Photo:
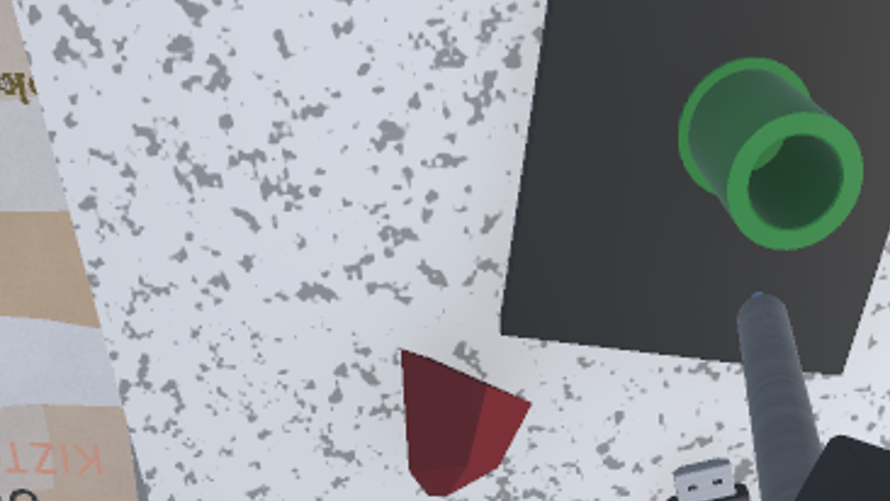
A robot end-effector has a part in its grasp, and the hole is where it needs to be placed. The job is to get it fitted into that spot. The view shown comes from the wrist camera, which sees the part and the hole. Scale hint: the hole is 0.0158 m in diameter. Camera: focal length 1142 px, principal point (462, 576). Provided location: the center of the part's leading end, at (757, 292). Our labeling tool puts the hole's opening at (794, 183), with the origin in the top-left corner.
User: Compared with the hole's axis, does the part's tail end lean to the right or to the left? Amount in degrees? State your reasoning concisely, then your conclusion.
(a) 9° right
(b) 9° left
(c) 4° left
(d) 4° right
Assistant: Leading end at (757, 292)
50 mm back along its center line: (777, 400)
If it were straight, that would be at (835, 416)
The difference has a component of 58.3 px to the left
At about 7.28 px/mm, that's 58.3 / 7.28 = 8.0 mm
Its tail end leans asin(8.0 / 50) = 9° that way, so its leading end points to the right
So: b
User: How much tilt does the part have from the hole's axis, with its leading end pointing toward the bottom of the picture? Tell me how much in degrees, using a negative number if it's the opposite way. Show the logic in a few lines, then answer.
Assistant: Leading end at (757, 292)
50 mm back along its center line: (777, 400)
If it were straight, that would be at (835, 416)
The difference has a component of 14.1 px toward the top of the picture
At about 6.78 px/mm, that's 14.1 / 6.78 = 2.1 mm
Its tail end leans asin(2.1 / 50) = 2° that way, so its leading end points toward the bottom of the picture
So: 2
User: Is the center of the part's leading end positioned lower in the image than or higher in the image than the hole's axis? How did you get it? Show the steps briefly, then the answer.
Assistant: Leading end at (757, 292), hole at (794, 183)
Gap along the axis ≈ 8.0 mm
Pushed straight in, it lands at (747, 277)
Its miss has a component of 95.2 px toward the bottom of the picture
Scale that way ≈ 5.75 px/mm
Offset = 95.2 / 5.75 = 16.6 mm
So: Lower
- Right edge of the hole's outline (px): (840, 183)
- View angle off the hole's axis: 21°
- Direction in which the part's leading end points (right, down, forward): [0.16, -0.51, 0.85]
